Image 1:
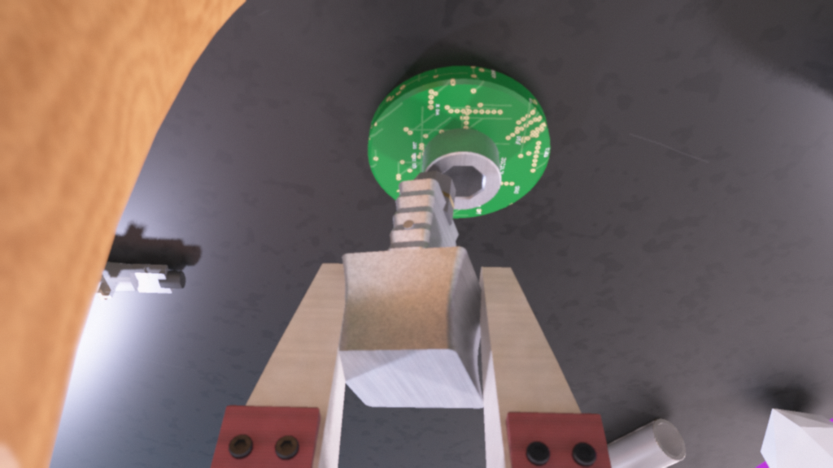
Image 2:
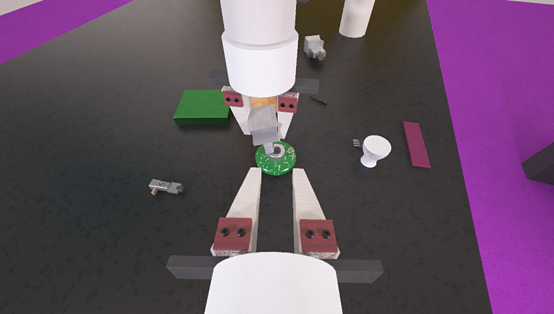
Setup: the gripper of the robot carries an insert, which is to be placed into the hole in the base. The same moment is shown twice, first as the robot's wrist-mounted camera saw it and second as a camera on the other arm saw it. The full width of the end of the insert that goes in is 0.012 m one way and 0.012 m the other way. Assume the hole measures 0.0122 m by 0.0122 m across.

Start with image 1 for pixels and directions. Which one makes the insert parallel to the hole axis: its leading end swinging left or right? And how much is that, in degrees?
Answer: 6° left
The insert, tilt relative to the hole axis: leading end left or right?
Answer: Right
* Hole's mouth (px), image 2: (276, 150)
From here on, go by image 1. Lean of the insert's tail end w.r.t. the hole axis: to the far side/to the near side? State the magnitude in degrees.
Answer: 6° to the far side
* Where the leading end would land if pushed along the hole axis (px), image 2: (269, 149)
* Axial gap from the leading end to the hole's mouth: 1.1 mm
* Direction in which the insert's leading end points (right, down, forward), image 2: [0.12, 0.53, 0.84]
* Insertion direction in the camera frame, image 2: [0.00, 0.61, 0.79]
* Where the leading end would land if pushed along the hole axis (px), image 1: (433, 182)
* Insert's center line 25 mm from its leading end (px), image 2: (266, 136)
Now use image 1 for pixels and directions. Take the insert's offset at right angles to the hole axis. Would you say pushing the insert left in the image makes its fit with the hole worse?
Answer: Yes
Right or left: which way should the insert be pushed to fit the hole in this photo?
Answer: It should be pushed to the right.
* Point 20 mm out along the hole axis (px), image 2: (275, 139)
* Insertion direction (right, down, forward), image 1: [0.02, -0.75, 0.67]
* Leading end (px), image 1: (433, 184)
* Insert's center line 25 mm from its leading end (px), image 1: (423, 257)
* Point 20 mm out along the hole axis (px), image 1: (463, 235)
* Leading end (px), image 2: (269, 148)
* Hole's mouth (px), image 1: (461, 182)
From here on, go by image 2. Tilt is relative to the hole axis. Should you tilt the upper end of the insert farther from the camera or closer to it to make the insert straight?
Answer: farther
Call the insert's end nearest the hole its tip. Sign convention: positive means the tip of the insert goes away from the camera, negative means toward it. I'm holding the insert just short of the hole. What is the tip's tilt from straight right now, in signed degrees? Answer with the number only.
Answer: 5
